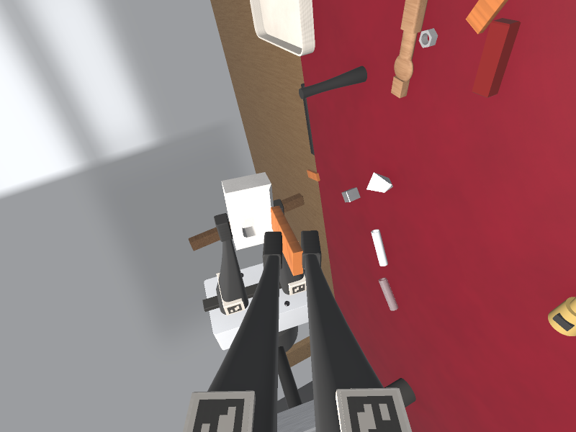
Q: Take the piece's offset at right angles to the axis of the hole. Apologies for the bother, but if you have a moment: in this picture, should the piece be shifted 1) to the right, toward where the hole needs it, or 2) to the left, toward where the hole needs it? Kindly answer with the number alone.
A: 2
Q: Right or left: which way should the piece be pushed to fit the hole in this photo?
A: It should be pushed to the left.
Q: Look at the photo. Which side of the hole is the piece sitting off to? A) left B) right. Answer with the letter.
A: B
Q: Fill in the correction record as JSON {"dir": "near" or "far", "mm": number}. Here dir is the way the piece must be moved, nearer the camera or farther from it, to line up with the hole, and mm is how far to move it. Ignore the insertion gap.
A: {"dir": "far", "mm": 16.5}
